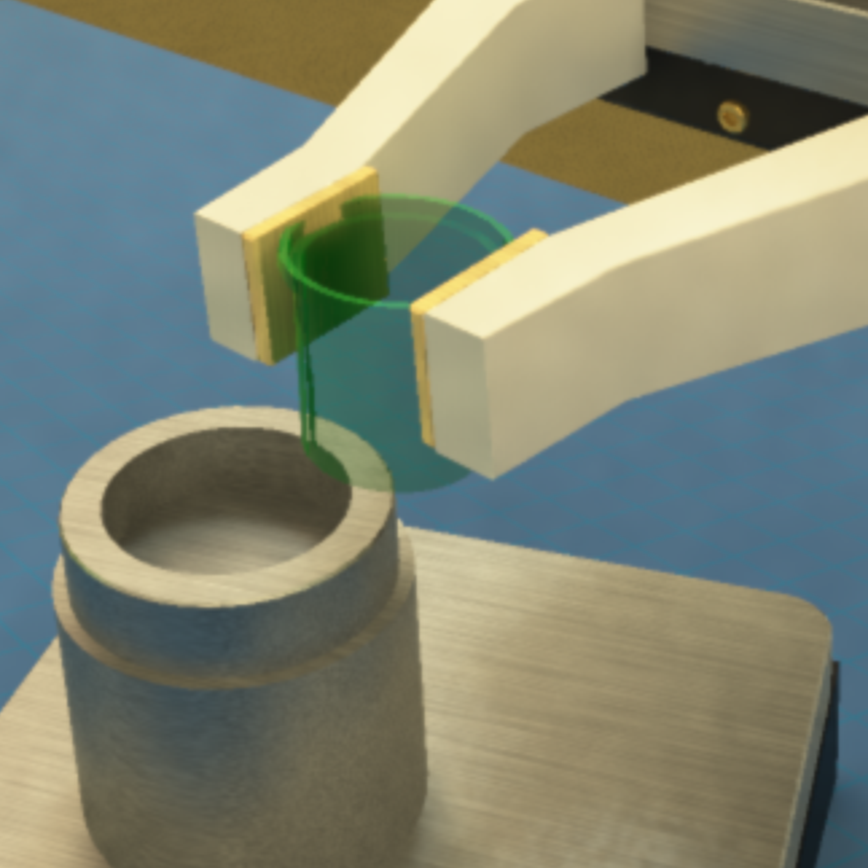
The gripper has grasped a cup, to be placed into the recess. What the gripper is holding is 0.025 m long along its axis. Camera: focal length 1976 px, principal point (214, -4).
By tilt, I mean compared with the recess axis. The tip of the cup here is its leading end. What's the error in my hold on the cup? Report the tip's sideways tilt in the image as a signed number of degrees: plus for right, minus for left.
-4.0°
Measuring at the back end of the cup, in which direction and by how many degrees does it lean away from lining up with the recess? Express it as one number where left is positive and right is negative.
-4.0°
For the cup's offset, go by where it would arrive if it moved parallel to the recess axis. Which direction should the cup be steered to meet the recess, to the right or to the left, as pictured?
It should be steered to the left.
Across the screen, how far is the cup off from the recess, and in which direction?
21.7 mm to the right
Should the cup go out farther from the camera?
Yes
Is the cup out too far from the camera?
No
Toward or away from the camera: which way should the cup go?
Away from the camera
